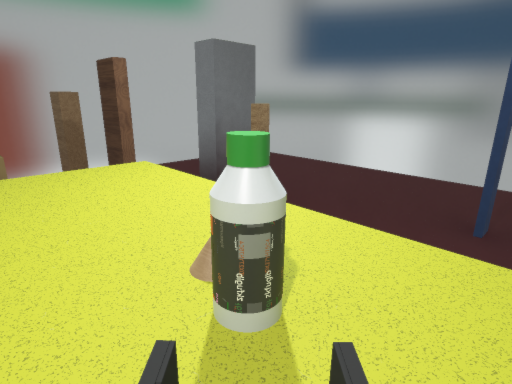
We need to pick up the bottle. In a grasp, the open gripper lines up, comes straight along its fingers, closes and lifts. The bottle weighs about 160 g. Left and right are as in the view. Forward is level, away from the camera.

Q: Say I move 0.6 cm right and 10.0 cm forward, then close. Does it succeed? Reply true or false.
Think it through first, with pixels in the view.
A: Open fingertips: (221, 247) and (306, 247)
Their height above the table: 5.5 cm
Way in: a finger hits the bottle at (218, 238).
Answer: false
